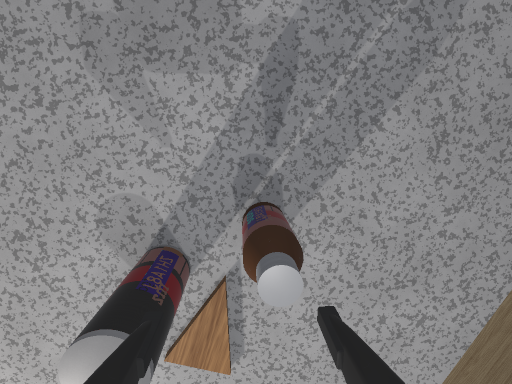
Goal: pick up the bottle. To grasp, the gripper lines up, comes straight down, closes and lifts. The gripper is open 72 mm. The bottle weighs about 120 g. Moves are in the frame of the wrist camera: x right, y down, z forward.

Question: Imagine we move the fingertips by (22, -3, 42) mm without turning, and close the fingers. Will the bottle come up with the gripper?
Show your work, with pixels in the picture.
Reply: Open fingertips: (222, 282) and (337, 279)
Their height above the table: 120 mm
Way in: clear.
The fingers overlap it by 5 mm from their tips.
Width at the pads: 27 mm
Once gripped, the pads press on it head-on.
Weight: about 120 g
Center of mass: (268, 242), 1 mm horizontally from the middle of where it's gripped
The pads can hold that.
Answer: Yes.
